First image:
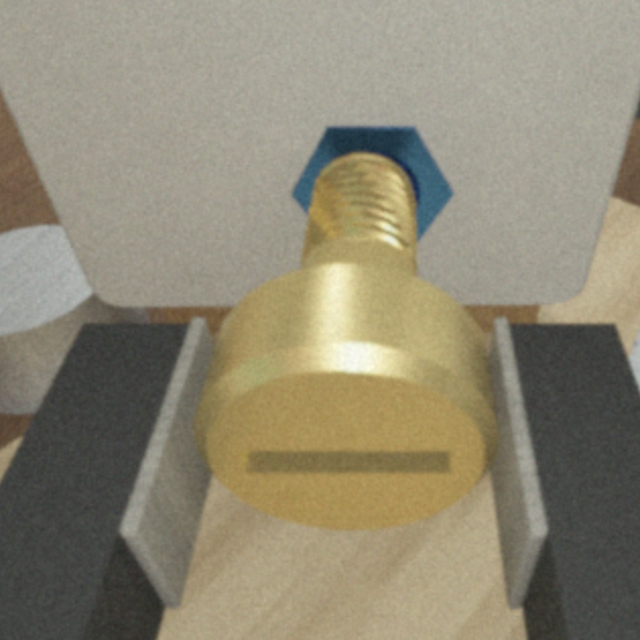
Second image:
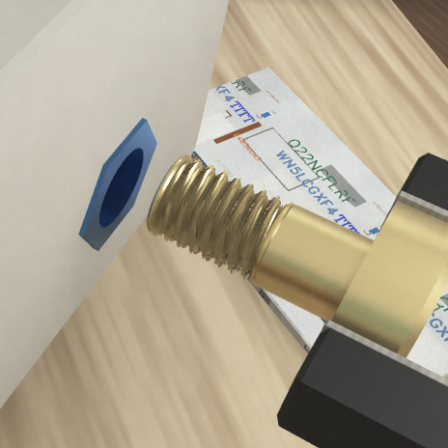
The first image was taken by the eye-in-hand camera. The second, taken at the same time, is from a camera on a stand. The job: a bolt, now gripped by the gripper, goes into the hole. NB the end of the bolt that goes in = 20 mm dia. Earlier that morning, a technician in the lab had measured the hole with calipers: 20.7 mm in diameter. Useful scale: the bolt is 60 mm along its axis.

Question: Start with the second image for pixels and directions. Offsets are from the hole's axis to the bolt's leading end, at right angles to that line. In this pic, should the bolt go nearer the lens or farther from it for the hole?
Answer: Farther
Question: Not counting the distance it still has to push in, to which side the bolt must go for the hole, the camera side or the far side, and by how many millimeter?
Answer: To the far side, 6 mm.
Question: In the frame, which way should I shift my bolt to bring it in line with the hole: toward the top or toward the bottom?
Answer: bottom
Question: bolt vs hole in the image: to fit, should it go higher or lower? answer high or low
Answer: low
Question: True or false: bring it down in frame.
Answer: True
